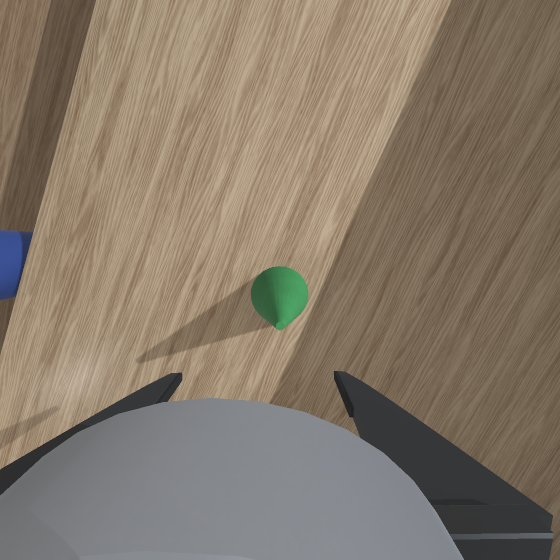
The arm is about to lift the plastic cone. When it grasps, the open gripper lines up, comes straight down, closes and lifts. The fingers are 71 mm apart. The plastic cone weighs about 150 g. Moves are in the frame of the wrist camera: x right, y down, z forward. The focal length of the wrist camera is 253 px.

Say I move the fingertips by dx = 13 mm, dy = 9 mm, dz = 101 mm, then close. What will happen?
The fingers miss it, and close on air.

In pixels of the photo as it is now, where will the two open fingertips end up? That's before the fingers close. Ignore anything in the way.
(242, 342) and (323, 341)

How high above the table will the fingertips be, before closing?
95 mm

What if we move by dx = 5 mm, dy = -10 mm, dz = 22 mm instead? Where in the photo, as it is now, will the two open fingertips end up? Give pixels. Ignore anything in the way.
(206, 342) and (334, 341)
